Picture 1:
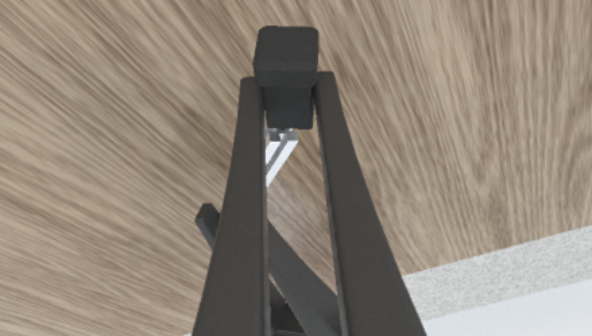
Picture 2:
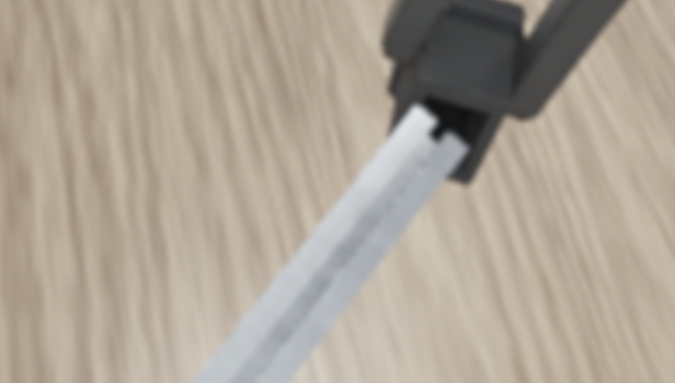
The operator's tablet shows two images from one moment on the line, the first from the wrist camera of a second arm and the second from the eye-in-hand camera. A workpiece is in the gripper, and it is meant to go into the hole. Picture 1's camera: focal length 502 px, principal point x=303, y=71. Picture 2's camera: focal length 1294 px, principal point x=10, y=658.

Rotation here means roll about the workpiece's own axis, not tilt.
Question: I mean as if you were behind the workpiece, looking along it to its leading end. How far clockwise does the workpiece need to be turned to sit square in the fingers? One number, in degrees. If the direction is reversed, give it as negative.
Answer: -20
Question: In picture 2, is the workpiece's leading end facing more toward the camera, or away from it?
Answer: Away
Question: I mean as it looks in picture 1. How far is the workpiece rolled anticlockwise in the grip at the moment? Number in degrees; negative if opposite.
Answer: +20
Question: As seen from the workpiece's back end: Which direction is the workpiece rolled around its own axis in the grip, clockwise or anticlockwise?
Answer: Clockwise
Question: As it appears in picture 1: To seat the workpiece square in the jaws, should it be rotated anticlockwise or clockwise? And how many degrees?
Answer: Clockwise, 20°
